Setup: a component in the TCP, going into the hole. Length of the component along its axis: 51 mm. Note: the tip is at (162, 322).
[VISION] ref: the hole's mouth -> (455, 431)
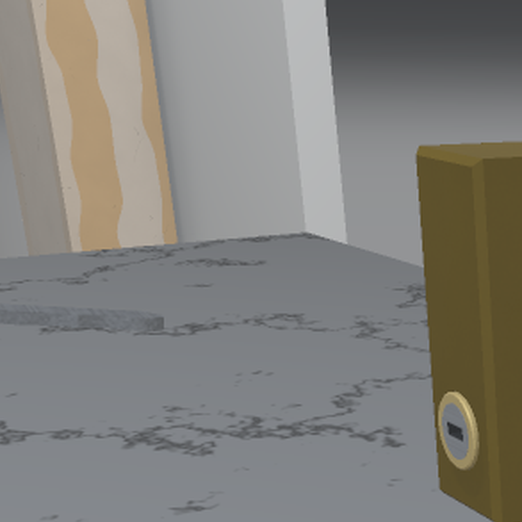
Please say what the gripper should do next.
Tilt the component's tail end 9.5° toward the bottom of the picture and 2.1° toward the viewer, pivoting on its tip. Move the component 30.0 mm toward the bottom of the picture and 20.3 mm away from the viewer. Then push it straight in.
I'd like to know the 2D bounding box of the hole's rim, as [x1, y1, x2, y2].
[447, 421, 463, 441]
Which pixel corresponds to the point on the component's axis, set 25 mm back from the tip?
(12, 314)
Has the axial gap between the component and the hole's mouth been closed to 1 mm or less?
No
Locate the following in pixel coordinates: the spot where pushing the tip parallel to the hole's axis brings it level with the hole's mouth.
(470, 289)
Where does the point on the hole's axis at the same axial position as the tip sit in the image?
(168, 480)
